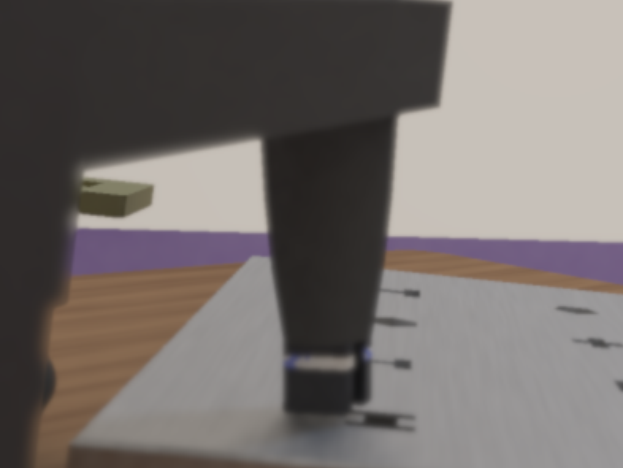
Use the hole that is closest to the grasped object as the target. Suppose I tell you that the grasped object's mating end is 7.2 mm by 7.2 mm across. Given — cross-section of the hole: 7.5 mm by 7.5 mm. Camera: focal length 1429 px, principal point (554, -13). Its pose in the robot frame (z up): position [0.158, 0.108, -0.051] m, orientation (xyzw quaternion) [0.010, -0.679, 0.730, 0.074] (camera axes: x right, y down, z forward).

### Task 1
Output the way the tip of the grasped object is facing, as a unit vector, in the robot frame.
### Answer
[-0.12, 0.00, -0.99]
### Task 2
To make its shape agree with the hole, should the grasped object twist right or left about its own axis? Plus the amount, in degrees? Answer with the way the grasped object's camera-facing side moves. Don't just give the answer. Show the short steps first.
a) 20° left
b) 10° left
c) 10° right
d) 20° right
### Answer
Across its tip, its midline runs from (296, 406) to (358, 409)
Matched to the hole, that would run from (293, 408) to (361, 406)
So it's rolled about 20° left
Final answer: d
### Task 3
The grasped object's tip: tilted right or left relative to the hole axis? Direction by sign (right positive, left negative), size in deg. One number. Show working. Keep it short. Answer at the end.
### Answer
Tip at (327, 407)
20 mm back along its center line: (328, 220)
If it were straight, that would be at (351, 221)
The difference has a component of 22.1 px left
At about 9.27 px/mm, that's 22.1 / 9.27 = 2.4 mm
Its rear end leans asin(2.4 / 20) = 7° that way, so its tip points right
Final answer: 7
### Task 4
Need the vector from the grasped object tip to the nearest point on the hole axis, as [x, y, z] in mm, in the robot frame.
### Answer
[-5.8, 0.5, 0.0]
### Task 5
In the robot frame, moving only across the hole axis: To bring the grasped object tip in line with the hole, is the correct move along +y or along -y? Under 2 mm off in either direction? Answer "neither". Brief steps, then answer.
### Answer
Move right ≈ 5.8 mm, along [-1.00, -0.02, 0.00]
Move to the far side ≈ -0.6 mm, along [0.02, -1.00, 0.00]
y: 5.8 × -0.02 + -0.6 × -1.0 = 0.5 mm
Final answer: neither
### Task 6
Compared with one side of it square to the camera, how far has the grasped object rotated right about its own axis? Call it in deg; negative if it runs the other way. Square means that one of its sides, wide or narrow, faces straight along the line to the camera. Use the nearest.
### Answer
-23
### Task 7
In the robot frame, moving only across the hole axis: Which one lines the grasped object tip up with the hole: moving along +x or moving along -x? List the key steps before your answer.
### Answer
Move right ≈ 5.8 mm, along [-1.00, -0.02, 0.00]
Move to the far side ≈ -0.6 mm, along [0.02, -1.00, 0.00]
x: 5.8 × -1.0 + -0.6 × 0.02 = -5.8 mm
Final answer: -x
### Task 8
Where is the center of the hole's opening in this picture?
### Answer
(380, 420)
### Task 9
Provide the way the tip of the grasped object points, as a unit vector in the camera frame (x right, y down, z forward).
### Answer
[0.00, 1.00, -0.07]
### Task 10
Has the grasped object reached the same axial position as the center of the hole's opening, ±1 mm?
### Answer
yes
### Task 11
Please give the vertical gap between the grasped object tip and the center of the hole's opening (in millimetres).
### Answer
0.7 mm
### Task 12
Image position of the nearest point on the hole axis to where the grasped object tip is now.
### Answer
(381, 414)
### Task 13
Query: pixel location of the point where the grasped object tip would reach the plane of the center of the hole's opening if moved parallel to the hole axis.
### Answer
(326, 413)
